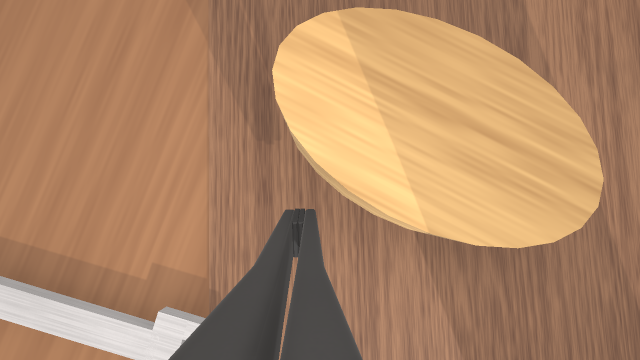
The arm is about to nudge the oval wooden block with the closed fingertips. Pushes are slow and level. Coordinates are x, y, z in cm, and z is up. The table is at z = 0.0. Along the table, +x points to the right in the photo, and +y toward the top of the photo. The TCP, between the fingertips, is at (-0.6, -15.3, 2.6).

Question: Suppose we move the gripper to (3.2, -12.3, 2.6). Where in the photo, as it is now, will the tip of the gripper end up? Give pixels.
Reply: (387, 156)

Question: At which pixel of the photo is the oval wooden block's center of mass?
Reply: (420, 135)

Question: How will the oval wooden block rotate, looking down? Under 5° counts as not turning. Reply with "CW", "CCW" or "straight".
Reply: straight

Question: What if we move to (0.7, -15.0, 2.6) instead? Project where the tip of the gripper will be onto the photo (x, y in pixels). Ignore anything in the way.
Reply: (329, 216)

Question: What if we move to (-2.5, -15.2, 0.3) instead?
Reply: (266, 218)

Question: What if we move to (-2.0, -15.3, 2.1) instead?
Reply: (270, 223)

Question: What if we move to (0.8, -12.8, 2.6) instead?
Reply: (331, 167)
